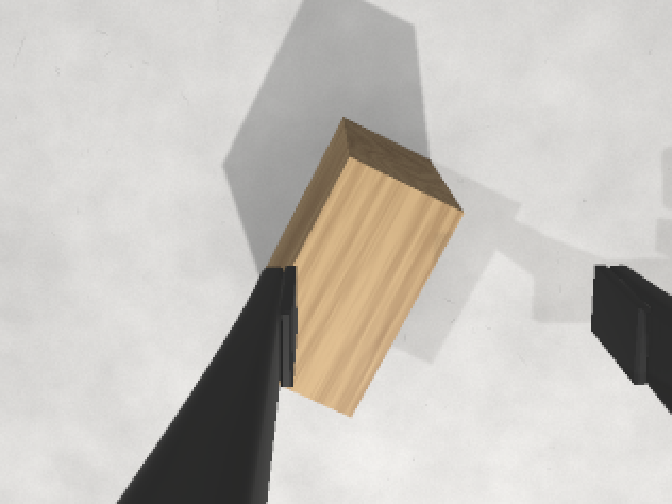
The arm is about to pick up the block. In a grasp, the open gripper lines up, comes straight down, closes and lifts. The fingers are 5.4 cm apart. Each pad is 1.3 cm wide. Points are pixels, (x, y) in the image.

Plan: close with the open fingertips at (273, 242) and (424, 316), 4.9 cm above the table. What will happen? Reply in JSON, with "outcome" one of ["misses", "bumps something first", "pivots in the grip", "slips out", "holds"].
{"outcome": "holds"}
